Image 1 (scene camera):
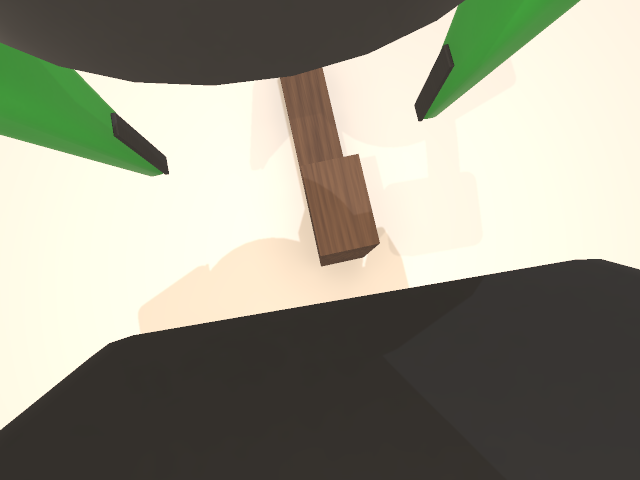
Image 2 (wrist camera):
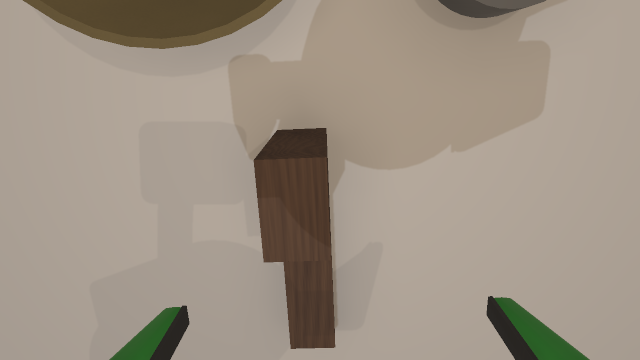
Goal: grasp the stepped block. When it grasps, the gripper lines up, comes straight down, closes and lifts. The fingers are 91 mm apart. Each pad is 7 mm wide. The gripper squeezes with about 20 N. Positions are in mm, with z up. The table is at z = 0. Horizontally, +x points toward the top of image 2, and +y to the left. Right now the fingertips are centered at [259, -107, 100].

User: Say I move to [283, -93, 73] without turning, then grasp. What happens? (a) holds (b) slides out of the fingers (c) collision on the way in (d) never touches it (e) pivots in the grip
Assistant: d

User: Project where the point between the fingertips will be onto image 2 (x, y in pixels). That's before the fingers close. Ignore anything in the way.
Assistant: [293, 203]

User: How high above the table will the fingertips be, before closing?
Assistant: 73 mm
